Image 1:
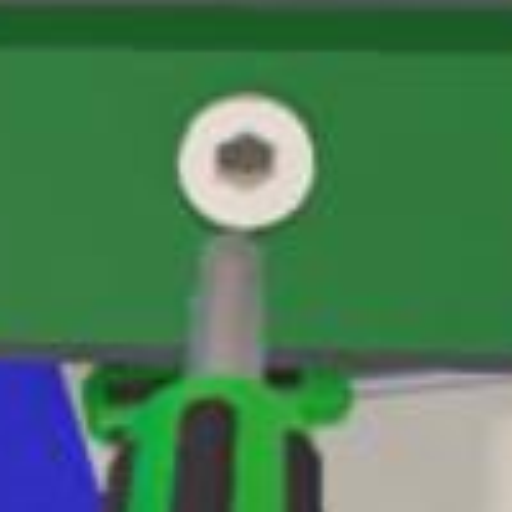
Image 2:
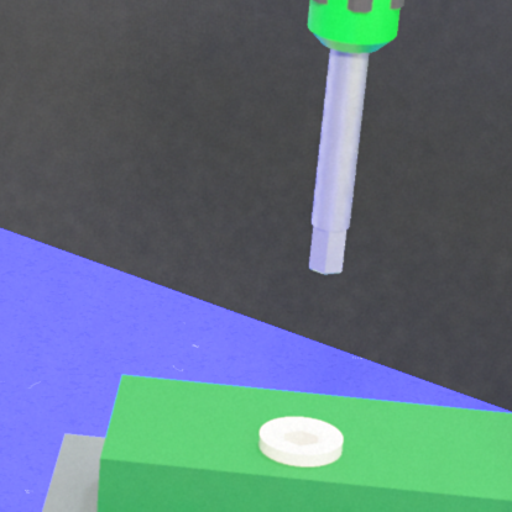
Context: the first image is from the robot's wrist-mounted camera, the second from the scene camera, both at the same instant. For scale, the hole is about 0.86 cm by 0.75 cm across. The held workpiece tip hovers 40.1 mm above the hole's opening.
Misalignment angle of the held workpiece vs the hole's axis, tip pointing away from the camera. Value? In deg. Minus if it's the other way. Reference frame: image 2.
1
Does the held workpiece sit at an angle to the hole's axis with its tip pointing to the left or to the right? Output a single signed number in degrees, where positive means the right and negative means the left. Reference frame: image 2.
-1
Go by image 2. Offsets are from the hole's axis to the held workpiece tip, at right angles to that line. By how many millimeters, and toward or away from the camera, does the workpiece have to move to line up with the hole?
2 mm away from the camera.
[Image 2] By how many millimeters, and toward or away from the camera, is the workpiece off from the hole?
2 mm toward the camera.
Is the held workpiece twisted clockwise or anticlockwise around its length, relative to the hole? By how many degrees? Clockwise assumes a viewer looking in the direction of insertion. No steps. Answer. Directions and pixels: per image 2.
Clockwise, 1°
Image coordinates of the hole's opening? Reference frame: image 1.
[246, 164]
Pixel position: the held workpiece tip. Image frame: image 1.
[231, 259]
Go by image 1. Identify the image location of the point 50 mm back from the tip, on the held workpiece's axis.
[220, 451]
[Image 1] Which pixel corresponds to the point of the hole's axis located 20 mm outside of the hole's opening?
[248, 217]
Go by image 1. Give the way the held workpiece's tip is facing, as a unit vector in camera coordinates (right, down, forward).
[0.12, -0.37, 0.92]
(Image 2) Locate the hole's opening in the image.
[301, 435]
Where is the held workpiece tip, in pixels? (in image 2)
[325, 268]
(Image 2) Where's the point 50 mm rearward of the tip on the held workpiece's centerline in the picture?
[350, 42]
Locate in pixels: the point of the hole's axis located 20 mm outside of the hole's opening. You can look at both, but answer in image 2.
[308, 350]
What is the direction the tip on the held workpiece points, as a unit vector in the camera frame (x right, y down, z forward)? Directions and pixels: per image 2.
[-0.07, 0.94, 0.33]
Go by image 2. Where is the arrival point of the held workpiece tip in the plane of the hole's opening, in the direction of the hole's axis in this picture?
[310, 441]
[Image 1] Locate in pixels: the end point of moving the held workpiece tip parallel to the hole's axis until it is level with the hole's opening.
[230, 147]
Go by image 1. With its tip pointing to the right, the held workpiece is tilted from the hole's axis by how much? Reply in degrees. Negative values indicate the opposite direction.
1
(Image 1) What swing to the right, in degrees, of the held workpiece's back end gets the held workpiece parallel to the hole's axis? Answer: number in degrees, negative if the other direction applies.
1
